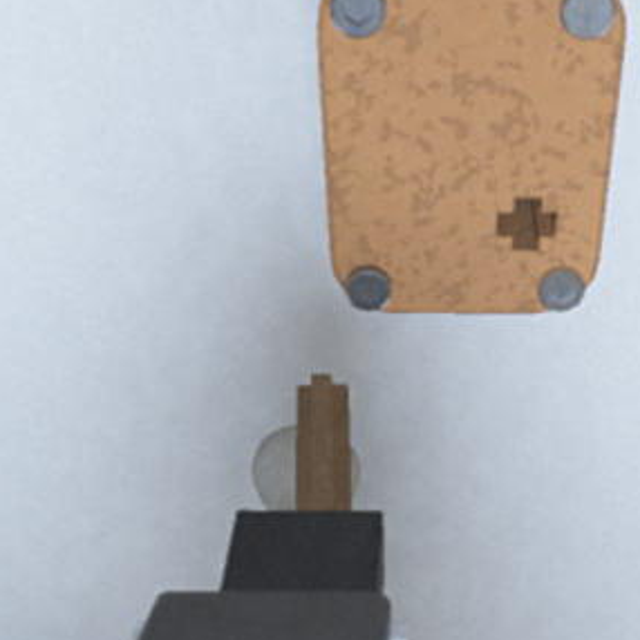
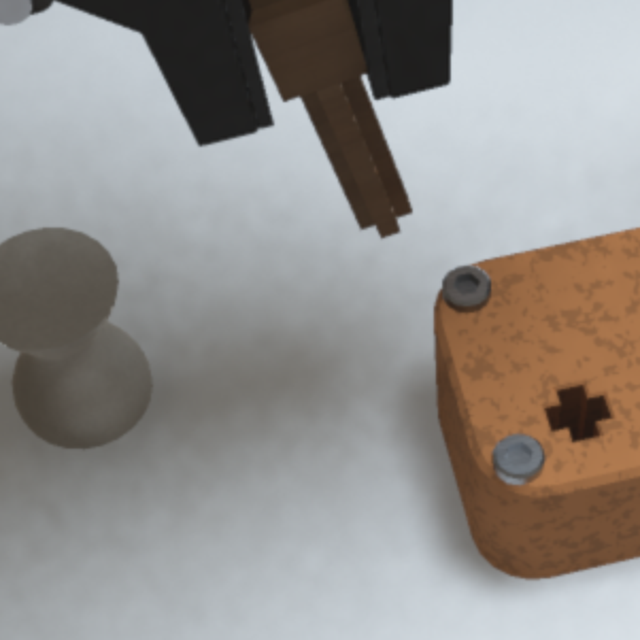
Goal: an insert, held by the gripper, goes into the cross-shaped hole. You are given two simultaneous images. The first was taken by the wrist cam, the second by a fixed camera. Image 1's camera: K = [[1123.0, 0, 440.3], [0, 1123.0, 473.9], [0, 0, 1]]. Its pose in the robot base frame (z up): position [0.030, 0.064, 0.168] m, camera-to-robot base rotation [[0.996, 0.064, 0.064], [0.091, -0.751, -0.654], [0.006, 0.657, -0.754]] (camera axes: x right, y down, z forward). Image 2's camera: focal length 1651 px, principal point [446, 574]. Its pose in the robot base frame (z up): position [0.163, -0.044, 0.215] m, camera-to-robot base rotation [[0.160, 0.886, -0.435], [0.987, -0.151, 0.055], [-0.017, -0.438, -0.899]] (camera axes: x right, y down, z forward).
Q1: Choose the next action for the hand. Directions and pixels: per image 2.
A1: Tilt the insert's back end 10° right and 7° away from the camera, pivoting on its tip. Move the insert 26 mm right and 23 mm towards the camera. Then slide it straight in.
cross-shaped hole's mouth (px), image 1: [526, 226]
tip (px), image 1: [323, 391]
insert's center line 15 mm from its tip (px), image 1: [323, 474]
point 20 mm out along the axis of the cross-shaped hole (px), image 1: [536, 303]
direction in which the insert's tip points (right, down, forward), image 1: [-0.07, -0.79, 0.61]
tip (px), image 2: [384, 213]
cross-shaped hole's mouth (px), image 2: [578, 411]
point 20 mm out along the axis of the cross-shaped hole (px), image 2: [586, 326]
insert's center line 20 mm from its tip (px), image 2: [347, 126]
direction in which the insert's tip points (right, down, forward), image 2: [0.19, 0.33, 0.93]
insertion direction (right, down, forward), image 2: [0.02, 0.44, 0.90]
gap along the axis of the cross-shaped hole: 13 mm
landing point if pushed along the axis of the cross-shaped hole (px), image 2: [389, 271]
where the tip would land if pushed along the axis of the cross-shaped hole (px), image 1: [329, 339]
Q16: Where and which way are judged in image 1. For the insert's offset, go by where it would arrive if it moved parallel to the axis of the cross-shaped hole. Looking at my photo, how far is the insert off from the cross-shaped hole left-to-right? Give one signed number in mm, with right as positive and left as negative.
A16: -29 mm
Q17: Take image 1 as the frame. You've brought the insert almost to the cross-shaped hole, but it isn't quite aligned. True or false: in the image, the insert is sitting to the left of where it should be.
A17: True
